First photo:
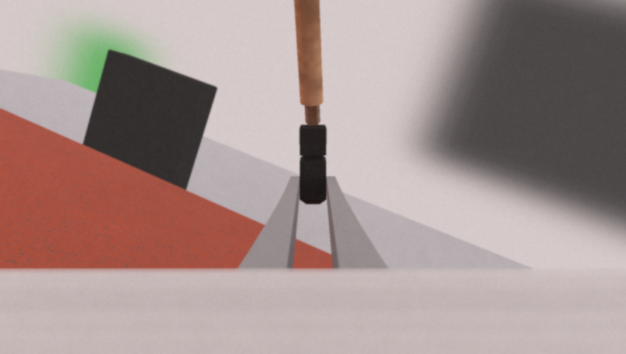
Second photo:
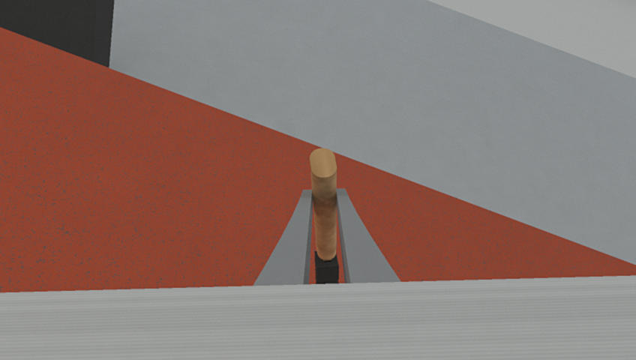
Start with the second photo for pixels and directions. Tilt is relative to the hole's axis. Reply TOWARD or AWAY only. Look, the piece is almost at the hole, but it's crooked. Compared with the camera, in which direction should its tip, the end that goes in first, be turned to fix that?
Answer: TOWARD
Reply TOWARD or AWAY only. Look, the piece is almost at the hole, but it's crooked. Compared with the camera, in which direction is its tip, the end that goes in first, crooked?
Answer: AWAY
